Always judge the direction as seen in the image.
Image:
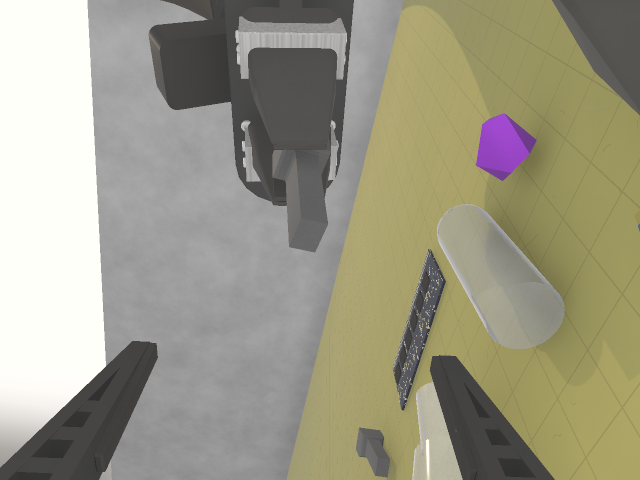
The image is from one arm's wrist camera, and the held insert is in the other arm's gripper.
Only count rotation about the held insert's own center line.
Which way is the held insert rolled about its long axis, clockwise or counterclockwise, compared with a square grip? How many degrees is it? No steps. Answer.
16.9° clockwise

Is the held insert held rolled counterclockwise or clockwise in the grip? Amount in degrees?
16.9° clockwise
